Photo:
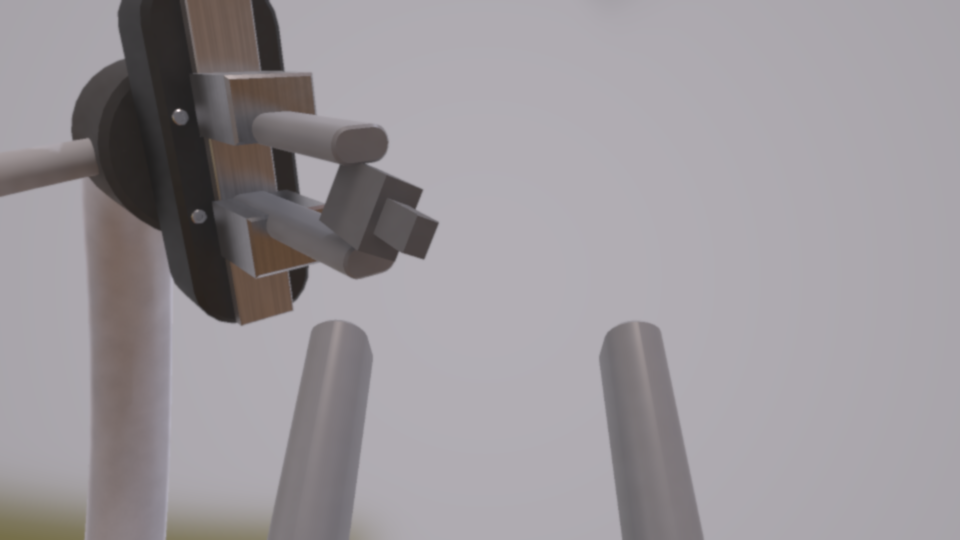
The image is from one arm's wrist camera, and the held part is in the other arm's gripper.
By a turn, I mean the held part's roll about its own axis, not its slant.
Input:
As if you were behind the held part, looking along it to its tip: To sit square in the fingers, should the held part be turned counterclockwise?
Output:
No
